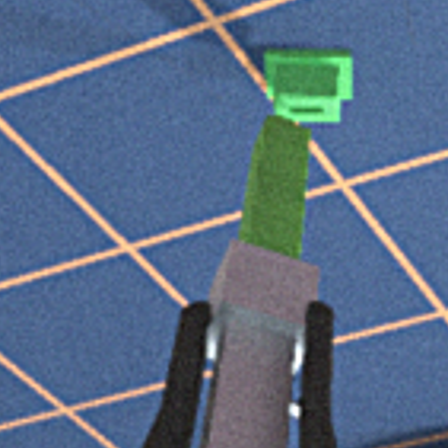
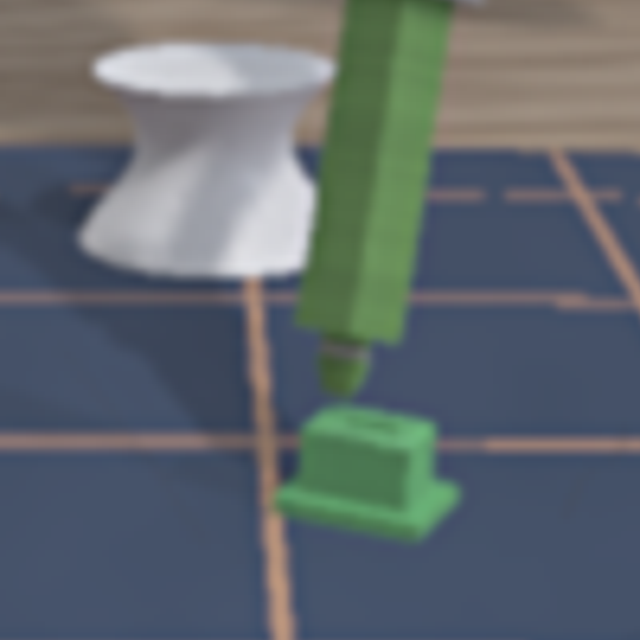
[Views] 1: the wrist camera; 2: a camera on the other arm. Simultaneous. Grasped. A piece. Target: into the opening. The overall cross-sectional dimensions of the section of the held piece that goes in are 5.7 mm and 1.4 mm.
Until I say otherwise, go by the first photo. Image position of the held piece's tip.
[284, 119]

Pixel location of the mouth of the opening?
[306, 110]

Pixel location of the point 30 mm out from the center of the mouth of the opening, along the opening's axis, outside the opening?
[294, 268]

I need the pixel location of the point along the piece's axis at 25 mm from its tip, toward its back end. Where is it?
[272, 210]

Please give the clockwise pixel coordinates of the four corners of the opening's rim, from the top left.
[288, 106], [323, 107], [323, 113], [289, 113]

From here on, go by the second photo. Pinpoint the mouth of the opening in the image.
[368, 423]

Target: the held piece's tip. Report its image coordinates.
[336, 396]

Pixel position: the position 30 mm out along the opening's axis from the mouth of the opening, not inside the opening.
[378, 121]

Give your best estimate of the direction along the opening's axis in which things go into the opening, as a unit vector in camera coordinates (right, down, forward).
[0.01, 0.90, 0.45]

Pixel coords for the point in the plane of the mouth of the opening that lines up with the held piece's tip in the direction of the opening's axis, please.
[335, 416]

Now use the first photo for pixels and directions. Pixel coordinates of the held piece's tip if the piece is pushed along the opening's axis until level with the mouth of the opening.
[285, 109]

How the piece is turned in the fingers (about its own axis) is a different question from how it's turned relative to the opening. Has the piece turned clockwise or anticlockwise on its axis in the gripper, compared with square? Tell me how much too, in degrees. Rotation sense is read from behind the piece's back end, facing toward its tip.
Hard to tell from this view: probably between 41° clockwise and 6° clockwise. I'd look again from closer, or from another side.

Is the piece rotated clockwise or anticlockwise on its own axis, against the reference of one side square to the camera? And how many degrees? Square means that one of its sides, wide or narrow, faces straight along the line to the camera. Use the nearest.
Hard to tell from this view: somewhere between 37° clockwise and 3° clockwise. A closer look or another angle would help.

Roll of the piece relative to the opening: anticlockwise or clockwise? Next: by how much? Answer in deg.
Unclear from this view: probably between 48° clockwise and 14° clockwise. A closer look or another angle would help.

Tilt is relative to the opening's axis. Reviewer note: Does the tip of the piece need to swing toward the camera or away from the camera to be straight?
The tip needs to swing 19° toward the camera.

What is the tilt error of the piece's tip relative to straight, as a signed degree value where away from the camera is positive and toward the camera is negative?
+19°

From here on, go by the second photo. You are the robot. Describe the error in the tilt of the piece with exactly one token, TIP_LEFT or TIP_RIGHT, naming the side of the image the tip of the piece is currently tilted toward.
TIP_LEFT
